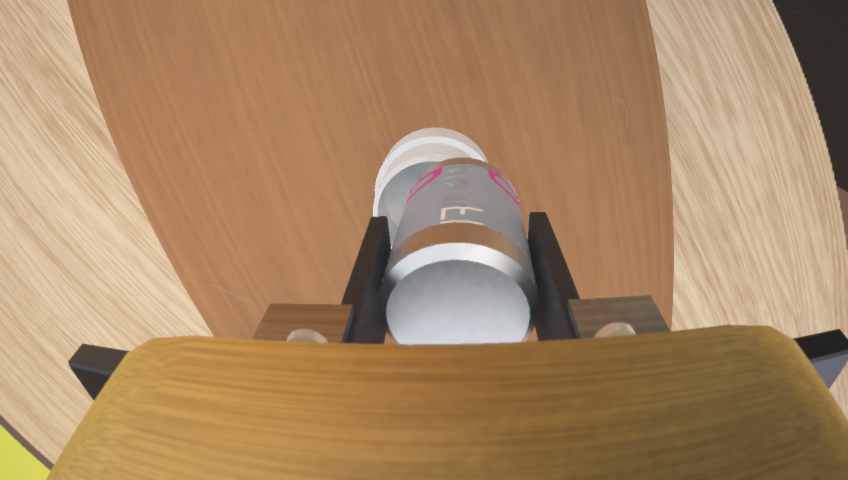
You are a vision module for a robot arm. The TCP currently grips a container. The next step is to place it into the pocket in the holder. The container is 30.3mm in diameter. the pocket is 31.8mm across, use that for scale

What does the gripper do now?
Tilt the container's rear end 3 degrees right and 4 degrees closer to the camera, pivoting on its leading end. Shift the container 8 mm left and 3 mm farther from the camera. Then push it straight in.
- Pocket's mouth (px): x=433, y=215
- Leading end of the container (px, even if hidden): x=462, y=207
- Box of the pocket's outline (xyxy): [377, 161, 488, 264]
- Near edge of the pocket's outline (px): x=432, y=161
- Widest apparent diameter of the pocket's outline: 112 px
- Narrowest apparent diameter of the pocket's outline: 102 px
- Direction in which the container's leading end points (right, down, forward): [0.10, -0.51, 0.86]
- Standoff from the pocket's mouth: 2 mm
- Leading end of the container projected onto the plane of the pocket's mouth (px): x=462, y=204
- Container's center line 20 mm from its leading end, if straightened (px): x=465, y=239
